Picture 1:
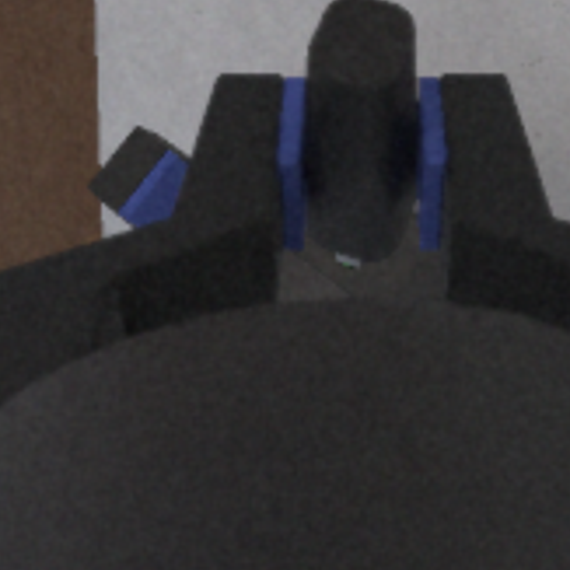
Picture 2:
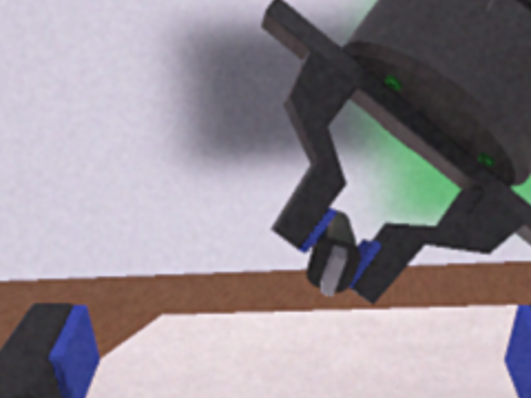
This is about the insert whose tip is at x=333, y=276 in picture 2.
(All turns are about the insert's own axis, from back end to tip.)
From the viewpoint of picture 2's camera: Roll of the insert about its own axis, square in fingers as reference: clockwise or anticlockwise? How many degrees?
Anticlockwise, 20 degrees
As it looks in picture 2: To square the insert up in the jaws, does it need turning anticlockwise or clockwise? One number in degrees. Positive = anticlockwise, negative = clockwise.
-20
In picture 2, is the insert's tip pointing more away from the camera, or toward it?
Toward
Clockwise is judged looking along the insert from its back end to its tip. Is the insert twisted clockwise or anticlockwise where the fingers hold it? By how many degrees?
Clockwise, 20 degrees
